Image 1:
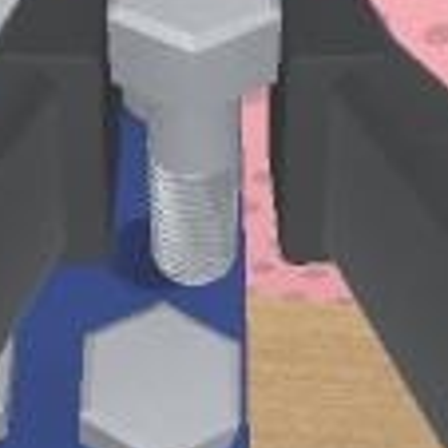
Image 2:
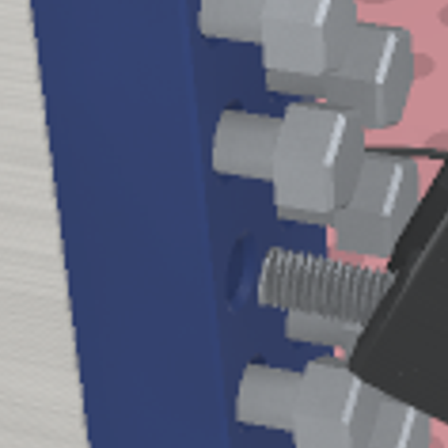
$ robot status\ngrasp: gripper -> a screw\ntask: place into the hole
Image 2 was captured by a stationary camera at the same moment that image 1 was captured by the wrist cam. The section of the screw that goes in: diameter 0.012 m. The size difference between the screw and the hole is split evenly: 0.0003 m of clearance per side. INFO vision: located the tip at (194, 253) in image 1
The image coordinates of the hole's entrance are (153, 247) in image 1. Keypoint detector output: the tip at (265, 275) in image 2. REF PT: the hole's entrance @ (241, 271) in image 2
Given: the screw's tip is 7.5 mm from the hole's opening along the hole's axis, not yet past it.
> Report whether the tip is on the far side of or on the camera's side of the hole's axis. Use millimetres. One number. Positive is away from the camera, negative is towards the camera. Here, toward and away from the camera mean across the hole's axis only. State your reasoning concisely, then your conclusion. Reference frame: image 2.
Image 2: tip at (265, 275), hole at (241, 271)
Image 1: tip at (194, 253), hole at (153, 247)
Let g be the gap along the axis, d the offset away from image 2's camera, and s the offset downward in image 2
s ≈ -0.2 mm
In image 2 it looks 4.8 mm out along the axis: 0.94 g + 0.33 d = 4.8
In image 1 it looks 5.8 mm across the axis (right is positive): -0.84 d + 0.55 s = 5.8
Solving: g = 7.6 mm, d = -7.0 mm
Answer: -7.0
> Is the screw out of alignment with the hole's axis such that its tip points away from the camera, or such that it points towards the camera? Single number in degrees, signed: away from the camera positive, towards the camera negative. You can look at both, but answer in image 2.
-9
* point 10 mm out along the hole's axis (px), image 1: (159, 215)
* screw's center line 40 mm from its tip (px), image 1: (194, 59)
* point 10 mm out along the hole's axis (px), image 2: (289, 280)
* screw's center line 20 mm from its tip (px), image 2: (367, 296)
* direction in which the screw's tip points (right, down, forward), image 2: [-0.96, -0.22, 0.19]
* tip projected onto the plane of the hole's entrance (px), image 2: (229, 268)
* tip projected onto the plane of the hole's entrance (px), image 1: (189, 275)
